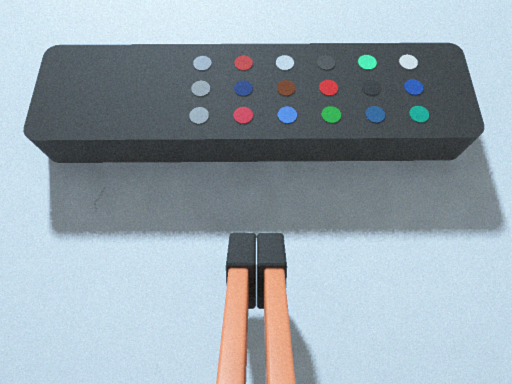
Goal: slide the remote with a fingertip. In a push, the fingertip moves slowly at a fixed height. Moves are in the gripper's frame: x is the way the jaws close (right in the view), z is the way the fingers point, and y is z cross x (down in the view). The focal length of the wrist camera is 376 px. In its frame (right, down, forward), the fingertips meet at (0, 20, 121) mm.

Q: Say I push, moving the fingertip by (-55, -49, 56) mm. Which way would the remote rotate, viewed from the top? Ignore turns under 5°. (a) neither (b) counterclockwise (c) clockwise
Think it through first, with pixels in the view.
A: The push goes from (256, 254) to (120, 68).
In the view, it goes mostly up.
The center of mass is at (254, 102). Projected to the push's height, it's at (254, 95).
The push's line passes left of the center of mass.
Pushing up, left of the center of mass, turns it clockwise.
Answer: c

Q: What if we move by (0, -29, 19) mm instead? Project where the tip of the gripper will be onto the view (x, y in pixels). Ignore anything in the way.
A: (256, 150)
